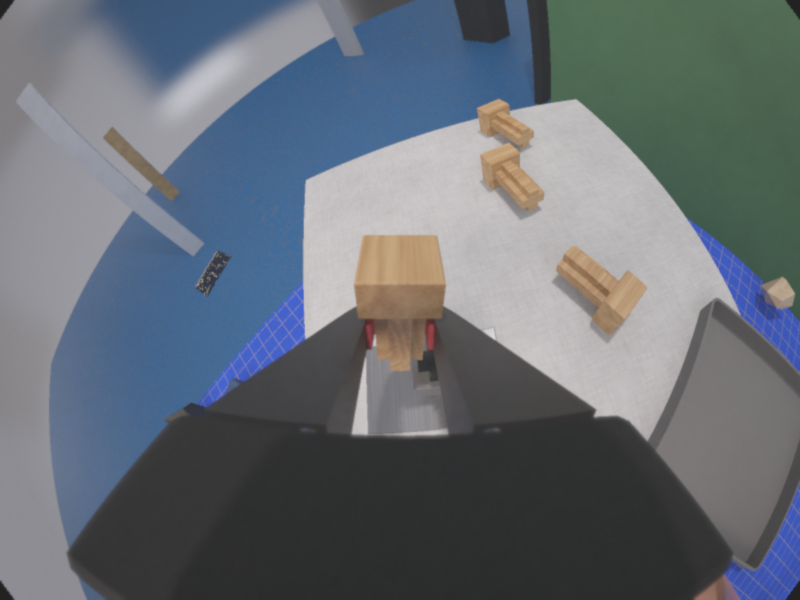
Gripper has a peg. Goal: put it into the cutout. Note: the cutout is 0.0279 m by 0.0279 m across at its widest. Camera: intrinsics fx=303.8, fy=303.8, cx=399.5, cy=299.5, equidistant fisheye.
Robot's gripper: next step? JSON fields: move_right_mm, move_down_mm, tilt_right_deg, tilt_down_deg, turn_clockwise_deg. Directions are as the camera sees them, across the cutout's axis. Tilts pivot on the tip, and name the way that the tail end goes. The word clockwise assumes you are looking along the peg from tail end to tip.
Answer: {"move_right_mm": 16.8, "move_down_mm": -2.1, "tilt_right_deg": -16, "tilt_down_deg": 21, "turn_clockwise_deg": 0}
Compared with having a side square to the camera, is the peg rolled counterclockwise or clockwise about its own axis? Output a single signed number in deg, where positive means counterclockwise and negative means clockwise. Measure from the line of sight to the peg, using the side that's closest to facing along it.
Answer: 0
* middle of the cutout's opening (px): [438, 358]
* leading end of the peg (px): [399, 352]
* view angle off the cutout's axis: 17°
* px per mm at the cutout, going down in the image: 1.5
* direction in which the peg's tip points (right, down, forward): [0.00, 0.72, 0.69]
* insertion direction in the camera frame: [0.29, 0.41, 0.86]
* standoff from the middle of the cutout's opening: 29.5 mm
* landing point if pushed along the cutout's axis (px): [413, 364]
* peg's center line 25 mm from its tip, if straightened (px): [384, 339]
